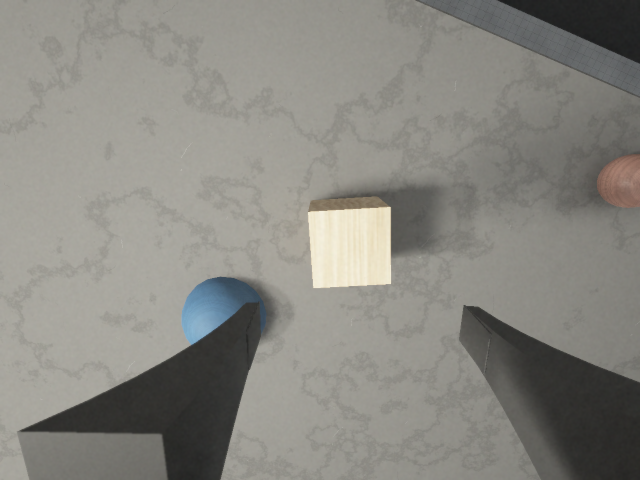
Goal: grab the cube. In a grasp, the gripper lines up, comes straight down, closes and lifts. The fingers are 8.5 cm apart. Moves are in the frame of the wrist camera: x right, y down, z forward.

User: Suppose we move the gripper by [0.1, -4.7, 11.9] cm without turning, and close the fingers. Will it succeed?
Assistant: Yes

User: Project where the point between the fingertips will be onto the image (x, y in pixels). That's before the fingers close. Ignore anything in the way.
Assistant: [343, 223]
